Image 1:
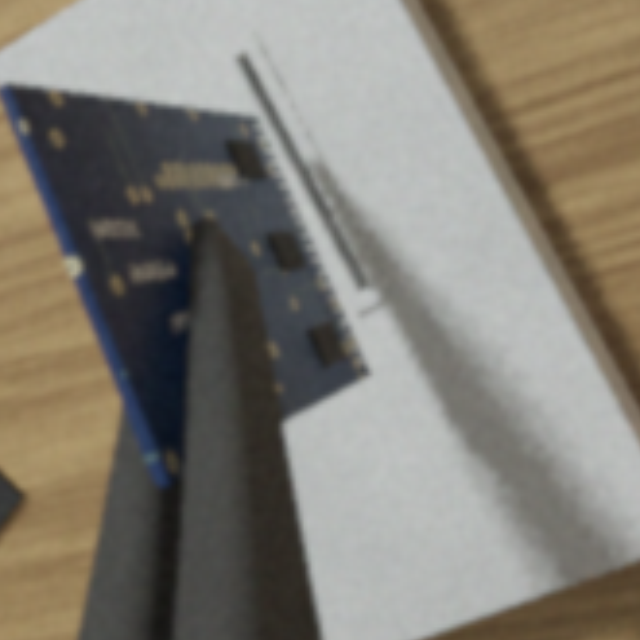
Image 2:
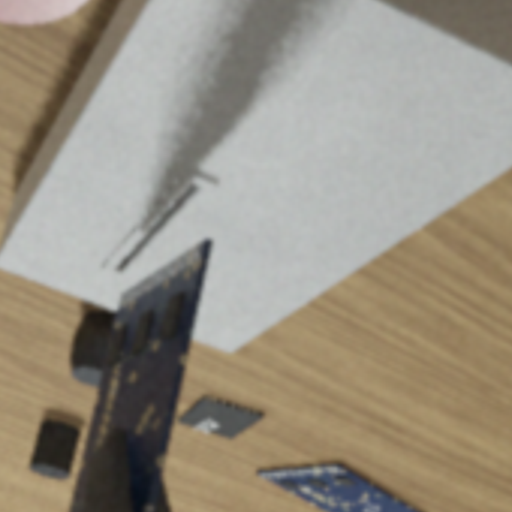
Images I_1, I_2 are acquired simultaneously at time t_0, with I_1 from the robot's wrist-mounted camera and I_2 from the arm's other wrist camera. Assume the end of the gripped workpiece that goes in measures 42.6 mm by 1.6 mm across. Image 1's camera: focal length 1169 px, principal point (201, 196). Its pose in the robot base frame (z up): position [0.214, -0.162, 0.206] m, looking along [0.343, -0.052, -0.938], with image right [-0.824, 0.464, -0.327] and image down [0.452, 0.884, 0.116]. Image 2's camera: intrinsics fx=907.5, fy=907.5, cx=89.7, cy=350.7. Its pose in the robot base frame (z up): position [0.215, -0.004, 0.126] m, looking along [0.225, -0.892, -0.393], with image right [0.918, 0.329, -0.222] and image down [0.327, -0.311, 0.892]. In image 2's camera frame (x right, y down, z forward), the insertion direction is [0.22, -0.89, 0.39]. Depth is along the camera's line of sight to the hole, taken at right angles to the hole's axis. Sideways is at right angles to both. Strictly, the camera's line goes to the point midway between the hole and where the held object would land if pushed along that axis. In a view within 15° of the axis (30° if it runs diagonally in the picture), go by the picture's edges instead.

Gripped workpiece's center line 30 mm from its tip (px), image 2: (129, 410)
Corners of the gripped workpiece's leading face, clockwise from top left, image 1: (250, 122), (259, 117), (372, 373), (362, 377)
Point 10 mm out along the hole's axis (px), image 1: (286, 179)
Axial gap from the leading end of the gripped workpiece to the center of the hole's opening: 14 mm
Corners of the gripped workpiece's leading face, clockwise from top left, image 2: (121, 292), (205, 236), (213, 239), (128, 294)
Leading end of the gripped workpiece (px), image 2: (162, 269)
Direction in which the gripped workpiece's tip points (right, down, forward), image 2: [0.23, -0.94, 0.26]
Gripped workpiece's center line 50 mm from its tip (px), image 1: (162, 267)
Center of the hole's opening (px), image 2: (153, 232)
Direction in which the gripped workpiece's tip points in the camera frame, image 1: [0.41, -0.01, 0.91]

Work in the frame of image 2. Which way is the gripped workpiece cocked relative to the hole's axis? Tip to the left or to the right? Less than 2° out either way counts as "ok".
ok

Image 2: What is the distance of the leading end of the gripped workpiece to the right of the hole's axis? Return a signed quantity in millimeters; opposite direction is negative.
+4

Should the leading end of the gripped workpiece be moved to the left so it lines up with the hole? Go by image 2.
Yes
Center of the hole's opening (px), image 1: (302, 172)

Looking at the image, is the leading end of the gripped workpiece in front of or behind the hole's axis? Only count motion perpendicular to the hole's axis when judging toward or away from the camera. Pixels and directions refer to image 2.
In front

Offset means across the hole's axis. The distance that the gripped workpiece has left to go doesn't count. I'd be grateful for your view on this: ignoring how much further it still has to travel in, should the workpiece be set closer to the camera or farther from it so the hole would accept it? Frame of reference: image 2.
farther
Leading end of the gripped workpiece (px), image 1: (310, 245)
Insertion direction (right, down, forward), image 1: [0.33, -0.12, 0.94]
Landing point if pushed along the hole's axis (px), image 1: (330, 231)
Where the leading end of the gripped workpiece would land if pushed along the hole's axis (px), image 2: (175, 212)
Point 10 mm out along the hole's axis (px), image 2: (144, 272)

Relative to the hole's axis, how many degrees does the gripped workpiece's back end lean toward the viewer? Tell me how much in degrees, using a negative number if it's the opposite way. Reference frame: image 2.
-8

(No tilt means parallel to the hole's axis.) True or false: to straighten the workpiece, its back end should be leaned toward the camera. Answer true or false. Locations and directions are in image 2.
true
